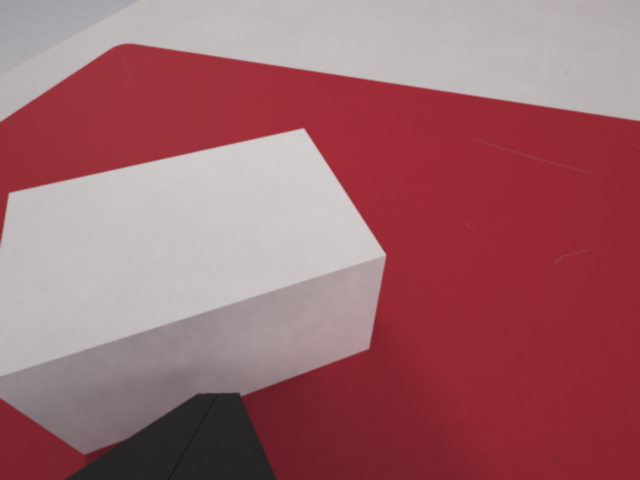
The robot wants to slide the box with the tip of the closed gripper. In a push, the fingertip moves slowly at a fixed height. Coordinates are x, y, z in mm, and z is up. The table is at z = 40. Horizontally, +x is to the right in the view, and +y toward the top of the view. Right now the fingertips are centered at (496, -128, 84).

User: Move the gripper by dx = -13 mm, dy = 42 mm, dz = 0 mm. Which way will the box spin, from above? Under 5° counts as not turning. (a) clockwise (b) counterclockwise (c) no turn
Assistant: c

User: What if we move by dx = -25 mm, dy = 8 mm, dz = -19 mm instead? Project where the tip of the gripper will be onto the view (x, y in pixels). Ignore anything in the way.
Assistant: (146, 413)

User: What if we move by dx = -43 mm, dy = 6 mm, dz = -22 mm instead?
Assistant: (86, 425)

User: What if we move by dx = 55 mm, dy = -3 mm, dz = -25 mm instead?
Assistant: (437, 464)

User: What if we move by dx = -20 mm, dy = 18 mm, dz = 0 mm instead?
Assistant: (155, 347)

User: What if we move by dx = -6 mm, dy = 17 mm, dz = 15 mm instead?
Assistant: (196, 319)
